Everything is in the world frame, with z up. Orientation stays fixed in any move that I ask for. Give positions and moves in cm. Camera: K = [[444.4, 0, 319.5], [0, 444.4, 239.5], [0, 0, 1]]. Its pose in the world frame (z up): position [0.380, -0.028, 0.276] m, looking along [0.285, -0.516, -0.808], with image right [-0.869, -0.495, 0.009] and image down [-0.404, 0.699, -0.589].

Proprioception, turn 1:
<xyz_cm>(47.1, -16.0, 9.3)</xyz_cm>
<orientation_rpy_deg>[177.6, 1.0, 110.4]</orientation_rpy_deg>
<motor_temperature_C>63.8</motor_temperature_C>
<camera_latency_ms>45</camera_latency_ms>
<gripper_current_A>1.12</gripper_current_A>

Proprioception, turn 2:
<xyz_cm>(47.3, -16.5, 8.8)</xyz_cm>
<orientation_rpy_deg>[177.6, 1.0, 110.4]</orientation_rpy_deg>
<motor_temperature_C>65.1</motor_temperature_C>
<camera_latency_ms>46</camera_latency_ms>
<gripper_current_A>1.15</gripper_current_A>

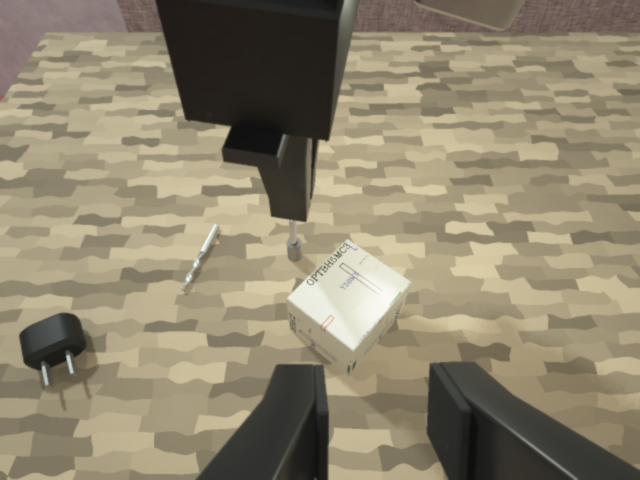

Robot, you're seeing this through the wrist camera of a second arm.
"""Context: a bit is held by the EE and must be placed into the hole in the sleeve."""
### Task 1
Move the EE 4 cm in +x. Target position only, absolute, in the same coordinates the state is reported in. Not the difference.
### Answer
(51.3, -16.5, 8.8)

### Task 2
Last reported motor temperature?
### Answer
65.1 C

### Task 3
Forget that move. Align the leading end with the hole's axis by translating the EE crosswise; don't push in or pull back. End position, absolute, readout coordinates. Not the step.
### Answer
(47.3, -16.7, 8.8)
